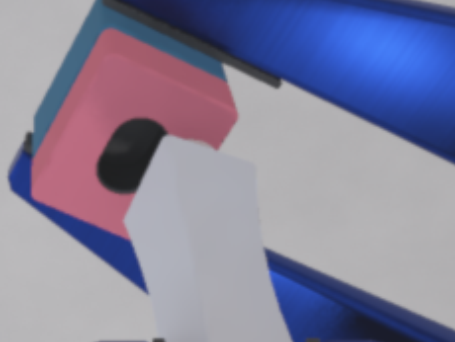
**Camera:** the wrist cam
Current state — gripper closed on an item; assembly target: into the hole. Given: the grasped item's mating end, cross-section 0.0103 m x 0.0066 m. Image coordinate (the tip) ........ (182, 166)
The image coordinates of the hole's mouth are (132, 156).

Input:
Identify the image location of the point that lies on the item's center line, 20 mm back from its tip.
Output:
(201, 251)
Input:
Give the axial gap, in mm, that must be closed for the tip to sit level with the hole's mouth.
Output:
1.1 mm
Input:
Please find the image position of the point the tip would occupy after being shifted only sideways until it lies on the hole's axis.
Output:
(133, 160)
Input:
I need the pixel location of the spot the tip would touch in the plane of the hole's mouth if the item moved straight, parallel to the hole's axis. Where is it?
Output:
(181, 162)
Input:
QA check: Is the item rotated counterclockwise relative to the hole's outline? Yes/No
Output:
Yes
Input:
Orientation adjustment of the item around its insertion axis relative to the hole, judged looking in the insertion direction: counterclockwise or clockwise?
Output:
clockwise
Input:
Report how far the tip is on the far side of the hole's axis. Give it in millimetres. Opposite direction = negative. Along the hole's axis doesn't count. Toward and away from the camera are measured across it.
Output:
2.1
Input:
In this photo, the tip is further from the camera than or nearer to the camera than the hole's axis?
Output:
Further
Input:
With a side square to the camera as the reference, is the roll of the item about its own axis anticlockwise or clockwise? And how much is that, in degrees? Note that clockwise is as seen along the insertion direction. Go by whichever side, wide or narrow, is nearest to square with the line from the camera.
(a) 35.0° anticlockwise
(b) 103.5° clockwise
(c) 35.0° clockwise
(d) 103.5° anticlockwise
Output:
c
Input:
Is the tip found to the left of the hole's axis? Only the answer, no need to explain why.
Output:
No
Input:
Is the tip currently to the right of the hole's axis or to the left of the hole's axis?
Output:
Right
